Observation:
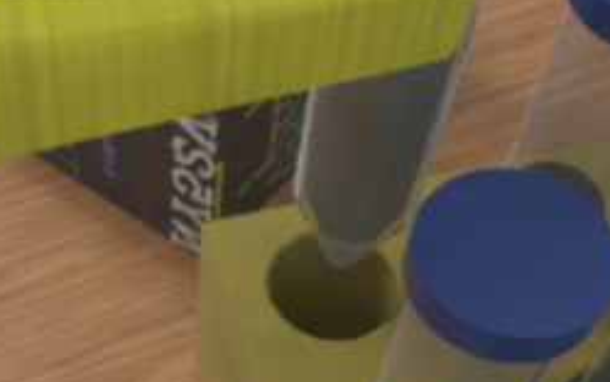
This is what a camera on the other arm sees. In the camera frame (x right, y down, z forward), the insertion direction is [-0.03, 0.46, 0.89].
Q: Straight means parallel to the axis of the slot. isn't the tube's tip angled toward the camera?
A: no

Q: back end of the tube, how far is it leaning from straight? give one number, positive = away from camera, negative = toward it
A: -2°

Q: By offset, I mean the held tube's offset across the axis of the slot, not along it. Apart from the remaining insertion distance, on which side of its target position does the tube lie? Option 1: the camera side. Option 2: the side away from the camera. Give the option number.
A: 2

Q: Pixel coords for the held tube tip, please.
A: (340, 255)

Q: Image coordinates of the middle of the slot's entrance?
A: (333, 284)

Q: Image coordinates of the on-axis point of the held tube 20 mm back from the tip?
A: (355, 197)

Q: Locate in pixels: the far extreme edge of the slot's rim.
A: (345, 233)

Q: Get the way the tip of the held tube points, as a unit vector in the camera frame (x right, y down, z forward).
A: [-0.03, 0.42, 0.91]

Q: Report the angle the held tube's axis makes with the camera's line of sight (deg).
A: 36

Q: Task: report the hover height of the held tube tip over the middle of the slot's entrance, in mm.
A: 4

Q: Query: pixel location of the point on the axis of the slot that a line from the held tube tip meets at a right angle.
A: (336, 273)

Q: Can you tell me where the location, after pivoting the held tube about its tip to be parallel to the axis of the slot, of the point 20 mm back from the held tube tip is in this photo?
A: (355, 194)

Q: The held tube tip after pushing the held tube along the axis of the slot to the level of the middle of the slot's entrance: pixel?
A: (338, 266)

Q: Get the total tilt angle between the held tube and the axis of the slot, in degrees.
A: 2
